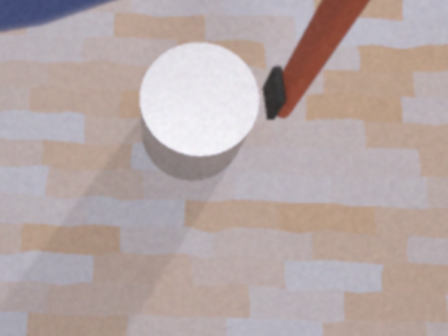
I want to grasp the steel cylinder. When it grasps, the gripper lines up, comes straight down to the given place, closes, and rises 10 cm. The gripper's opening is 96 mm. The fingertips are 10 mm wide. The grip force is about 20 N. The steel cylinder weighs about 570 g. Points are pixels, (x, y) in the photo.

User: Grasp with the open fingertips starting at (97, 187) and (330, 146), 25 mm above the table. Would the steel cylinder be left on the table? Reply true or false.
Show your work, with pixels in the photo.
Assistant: Way in: clear.
The fingers overlap it by 20 mm from their tips.
They meet a corner or a slope.
That's too steep for friction to hold.
Answer: true
